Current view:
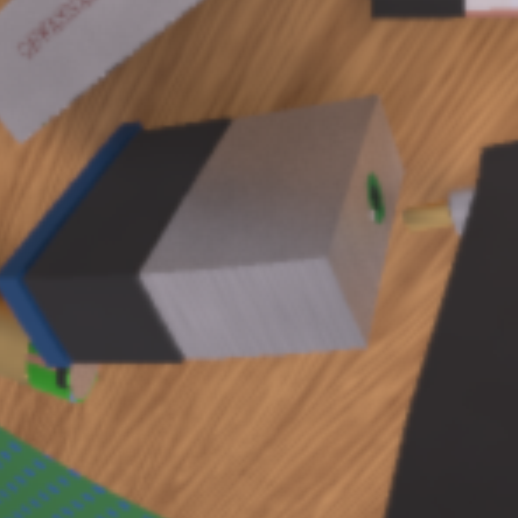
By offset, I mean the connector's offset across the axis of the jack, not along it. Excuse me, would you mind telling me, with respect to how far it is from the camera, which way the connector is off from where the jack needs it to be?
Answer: Too far from the camera

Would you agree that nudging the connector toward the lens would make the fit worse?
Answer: No

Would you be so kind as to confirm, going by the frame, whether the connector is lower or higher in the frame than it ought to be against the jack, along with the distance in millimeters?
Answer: Lower, 5.5 mm

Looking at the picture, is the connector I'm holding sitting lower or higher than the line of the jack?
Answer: lower
